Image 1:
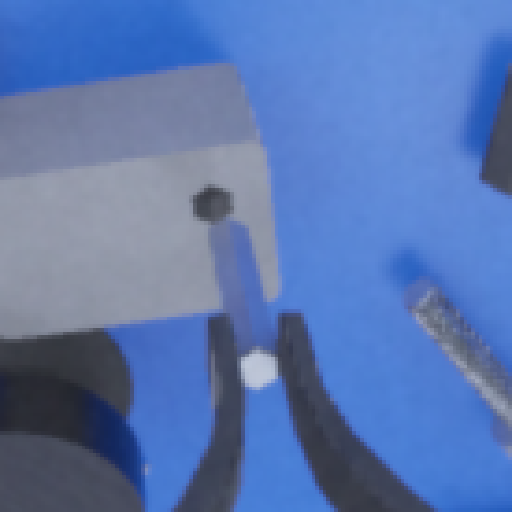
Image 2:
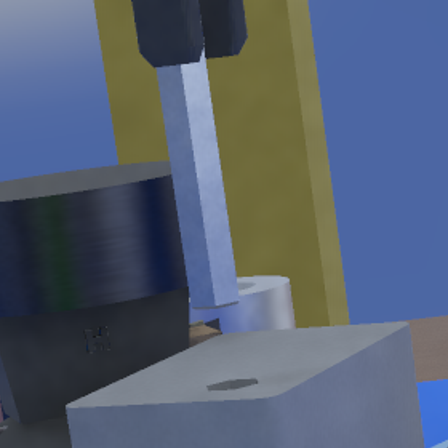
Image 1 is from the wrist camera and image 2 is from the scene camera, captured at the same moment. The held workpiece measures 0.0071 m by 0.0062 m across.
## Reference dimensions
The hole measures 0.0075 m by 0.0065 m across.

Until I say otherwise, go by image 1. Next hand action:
Roll the held workpiece 4° anticlockwise, as seen from its tail end. Move the held workpiece 1.3 mm to the left. Then push it straight in.
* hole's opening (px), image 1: (212, 204)
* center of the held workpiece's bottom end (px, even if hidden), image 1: (227, 235)
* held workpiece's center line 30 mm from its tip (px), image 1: (251, 343)
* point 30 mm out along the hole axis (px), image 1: (233, 302)
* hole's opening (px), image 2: (232, 384)
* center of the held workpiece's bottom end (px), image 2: (215, 305)
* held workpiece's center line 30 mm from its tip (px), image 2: (181, 67)
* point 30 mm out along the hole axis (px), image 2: (198, 151)
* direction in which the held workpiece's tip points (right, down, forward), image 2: [0.13, 0.97, 0.22]
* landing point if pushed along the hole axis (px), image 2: (227, 386)
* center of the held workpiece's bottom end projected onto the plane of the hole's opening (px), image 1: (220, 203)
